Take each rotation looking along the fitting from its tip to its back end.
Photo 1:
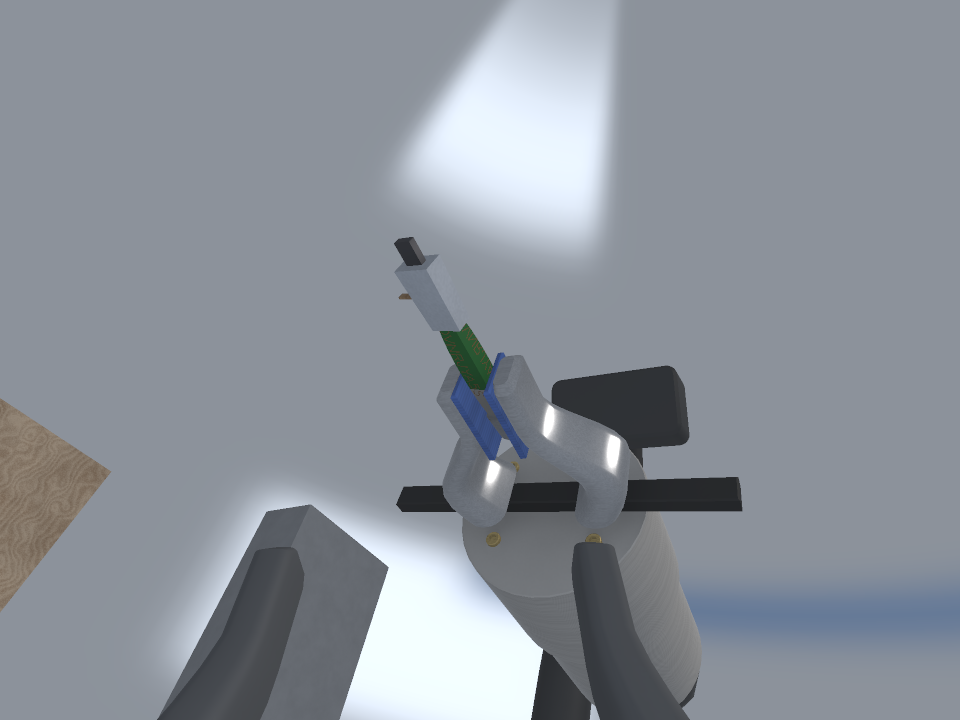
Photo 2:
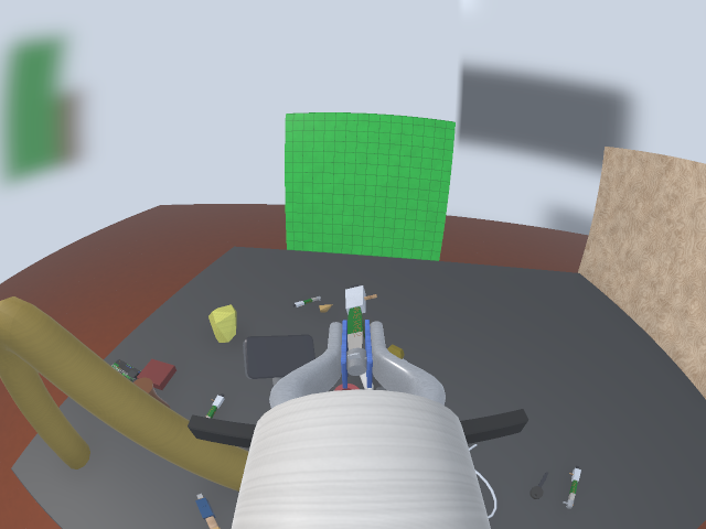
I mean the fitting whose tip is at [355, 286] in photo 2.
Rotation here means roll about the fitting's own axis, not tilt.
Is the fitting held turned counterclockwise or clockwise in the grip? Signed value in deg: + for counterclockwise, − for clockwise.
-14

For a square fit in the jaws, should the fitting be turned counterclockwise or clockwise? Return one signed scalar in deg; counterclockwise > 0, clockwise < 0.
14
